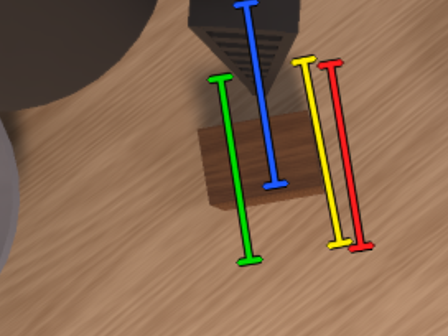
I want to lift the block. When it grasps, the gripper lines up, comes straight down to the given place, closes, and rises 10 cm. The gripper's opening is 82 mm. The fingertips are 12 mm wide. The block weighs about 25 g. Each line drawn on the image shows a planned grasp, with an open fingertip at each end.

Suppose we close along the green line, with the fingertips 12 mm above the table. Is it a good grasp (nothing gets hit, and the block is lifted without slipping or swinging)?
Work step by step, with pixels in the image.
Open fingertips: (220, 78) and (249, 260)
Way in: clear.
The fingers overlap it by 16 mm from their tips.
Width at the pads: 31 mm
Once gripped, the pads press on it head-on.
Weight: about 25 g
Center of mass: (263, 162), 13 mm horizontally from the middle of where it's gripped
The pads can hold that.
Answer: Yes.
